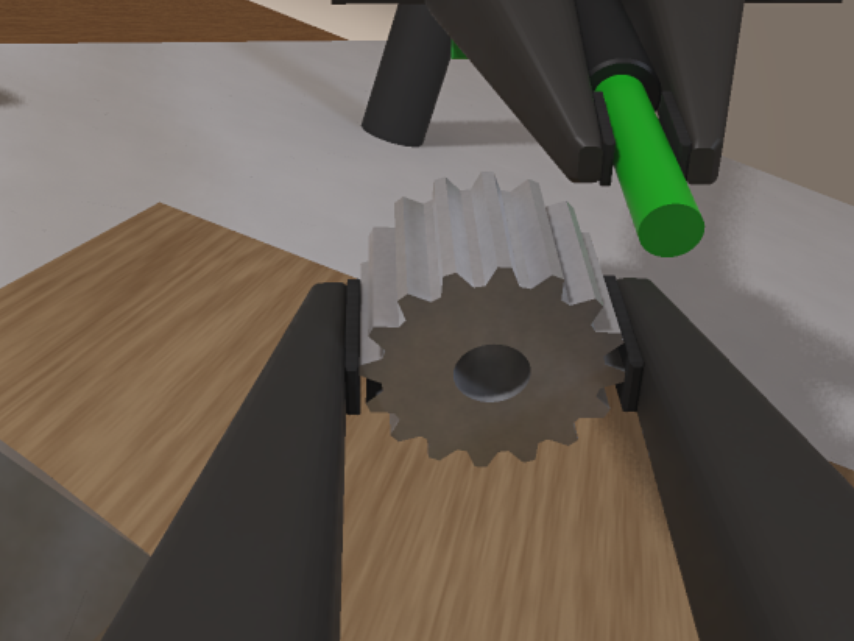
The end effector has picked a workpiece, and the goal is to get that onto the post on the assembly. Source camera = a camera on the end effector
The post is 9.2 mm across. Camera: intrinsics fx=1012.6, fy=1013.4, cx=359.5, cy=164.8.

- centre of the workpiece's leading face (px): (477, 270)
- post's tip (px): (671, 231)
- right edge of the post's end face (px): (704, 223)
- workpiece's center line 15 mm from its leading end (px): (487, 343)
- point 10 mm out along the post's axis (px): (688, 274)
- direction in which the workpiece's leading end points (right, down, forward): [0.01, -0.52, 0.85]
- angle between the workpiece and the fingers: 0 degrees
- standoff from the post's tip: 5.4 mm
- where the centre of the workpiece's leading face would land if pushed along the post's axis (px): (474, 247)
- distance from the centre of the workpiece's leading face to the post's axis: 27.5 mm
